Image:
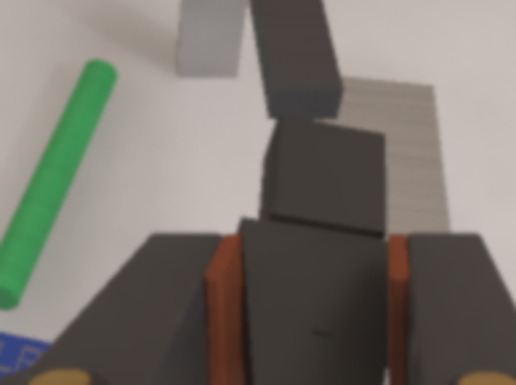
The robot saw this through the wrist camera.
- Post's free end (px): (305, 104)
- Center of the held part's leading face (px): (323, 146)
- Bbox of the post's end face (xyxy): [267, 89, 344, 120]
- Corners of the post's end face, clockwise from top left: (273, 89), (344, 89), (337, 119), (267, 120)
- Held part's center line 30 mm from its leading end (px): (316, 334)
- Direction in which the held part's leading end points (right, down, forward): [0.03, -0.79, 0.61]
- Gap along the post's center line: 13.3 mm
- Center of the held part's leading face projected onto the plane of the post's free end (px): (309, 81)
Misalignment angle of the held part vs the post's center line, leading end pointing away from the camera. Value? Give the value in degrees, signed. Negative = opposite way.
-2
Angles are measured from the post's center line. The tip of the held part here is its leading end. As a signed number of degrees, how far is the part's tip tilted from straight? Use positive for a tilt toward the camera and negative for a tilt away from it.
+2°
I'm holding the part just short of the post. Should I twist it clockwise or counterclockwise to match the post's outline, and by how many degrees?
Counterclockwise, 5 degrees.
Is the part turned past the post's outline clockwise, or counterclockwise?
clockwise
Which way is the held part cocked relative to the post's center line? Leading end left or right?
Right
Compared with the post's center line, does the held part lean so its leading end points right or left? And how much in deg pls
Right, 11 degrees
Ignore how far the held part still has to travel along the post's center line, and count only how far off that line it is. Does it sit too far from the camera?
No.
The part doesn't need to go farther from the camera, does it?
Yes, it does.
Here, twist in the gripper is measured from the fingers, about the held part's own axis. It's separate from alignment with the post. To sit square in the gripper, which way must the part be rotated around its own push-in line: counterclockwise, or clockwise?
It must be rotated counterclockwise, by 17 degrees.
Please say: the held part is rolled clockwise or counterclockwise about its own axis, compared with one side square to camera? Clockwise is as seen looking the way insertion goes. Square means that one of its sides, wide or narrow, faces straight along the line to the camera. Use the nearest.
Clockwise
